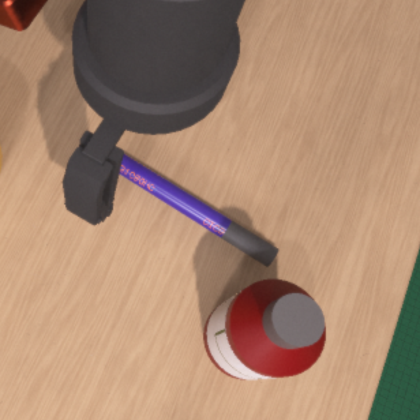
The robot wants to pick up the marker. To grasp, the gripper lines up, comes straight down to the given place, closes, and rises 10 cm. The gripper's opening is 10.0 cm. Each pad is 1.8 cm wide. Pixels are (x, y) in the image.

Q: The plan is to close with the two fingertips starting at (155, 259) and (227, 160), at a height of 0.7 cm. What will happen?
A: It's held firmly, and lifts cleanly.
